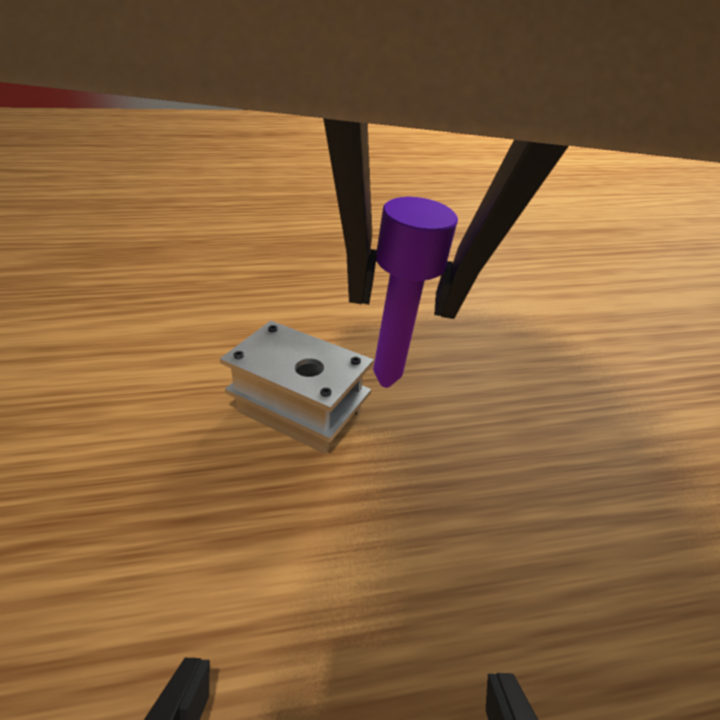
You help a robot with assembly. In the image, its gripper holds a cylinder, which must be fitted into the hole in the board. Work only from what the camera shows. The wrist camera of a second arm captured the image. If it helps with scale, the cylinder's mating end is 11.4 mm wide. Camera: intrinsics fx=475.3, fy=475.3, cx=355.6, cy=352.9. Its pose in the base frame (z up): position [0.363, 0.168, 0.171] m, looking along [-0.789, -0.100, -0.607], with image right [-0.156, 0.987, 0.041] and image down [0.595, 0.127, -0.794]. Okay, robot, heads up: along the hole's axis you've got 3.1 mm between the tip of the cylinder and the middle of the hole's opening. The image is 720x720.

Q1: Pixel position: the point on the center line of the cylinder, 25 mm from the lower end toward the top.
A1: (395, 332)
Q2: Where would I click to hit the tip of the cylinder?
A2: (385, 383)
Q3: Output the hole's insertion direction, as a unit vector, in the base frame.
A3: [0.00, 0.00, -1.00]
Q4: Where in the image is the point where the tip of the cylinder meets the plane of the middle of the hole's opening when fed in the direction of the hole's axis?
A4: (384, 389)
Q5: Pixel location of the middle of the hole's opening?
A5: (309, 367)
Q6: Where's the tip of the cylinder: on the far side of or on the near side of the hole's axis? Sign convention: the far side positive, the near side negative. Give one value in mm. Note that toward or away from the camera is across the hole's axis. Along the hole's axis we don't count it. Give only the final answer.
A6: -12
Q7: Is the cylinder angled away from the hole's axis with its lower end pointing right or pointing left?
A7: left
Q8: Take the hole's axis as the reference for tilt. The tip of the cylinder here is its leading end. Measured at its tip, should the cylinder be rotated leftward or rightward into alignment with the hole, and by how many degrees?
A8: Rightward, 4°
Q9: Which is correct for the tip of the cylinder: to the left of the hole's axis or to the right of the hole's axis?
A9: right
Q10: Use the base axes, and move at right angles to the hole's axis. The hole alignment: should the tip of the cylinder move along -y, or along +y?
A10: -y
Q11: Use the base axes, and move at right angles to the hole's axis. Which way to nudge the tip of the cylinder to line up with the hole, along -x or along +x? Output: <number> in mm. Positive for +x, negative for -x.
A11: -7
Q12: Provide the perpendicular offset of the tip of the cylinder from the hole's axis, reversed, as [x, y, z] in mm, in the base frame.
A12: [-7.2, -31.8, 0.0]
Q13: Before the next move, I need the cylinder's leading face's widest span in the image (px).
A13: 12 px
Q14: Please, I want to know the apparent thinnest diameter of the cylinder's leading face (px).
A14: 8 px
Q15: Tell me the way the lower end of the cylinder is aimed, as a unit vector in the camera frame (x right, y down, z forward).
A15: [-0.11, 0.76, 0.65]
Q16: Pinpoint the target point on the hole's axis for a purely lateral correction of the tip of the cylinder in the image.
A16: (309, 361)
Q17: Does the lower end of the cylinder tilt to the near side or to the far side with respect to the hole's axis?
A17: far side
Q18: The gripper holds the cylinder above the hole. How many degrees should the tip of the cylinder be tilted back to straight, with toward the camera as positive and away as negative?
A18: +3°
